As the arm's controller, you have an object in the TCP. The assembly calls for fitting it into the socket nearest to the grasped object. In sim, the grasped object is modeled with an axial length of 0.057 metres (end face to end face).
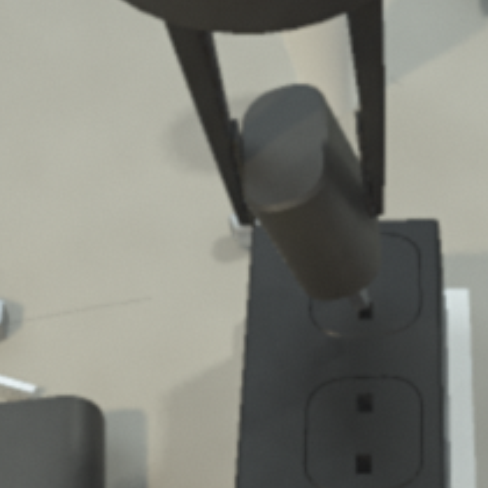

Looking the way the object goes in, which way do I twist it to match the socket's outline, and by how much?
Clockwise, 3°
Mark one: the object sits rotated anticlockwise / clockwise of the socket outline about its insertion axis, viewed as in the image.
anticlockwise
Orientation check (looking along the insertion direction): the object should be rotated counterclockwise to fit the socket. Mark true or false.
False
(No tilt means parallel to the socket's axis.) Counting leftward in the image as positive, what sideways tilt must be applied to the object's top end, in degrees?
-16°
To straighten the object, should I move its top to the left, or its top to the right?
Top to the right
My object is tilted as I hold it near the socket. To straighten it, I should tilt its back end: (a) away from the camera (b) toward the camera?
a
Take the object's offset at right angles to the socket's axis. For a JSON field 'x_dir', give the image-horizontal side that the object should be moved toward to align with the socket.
right
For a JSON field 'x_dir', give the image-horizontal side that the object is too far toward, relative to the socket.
left
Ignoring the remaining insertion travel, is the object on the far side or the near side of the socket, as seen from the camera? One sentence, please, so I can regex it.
It is on the near side.
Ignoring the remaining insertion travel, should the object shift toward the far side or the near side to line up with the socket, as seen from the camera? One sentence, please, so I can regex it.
It should shift toward the far side.
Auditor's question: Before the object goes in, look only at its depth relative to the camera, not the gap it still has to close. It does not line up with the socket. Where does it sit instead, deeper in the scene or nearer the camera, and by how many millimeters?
Nearer the camera, 7.1 mm
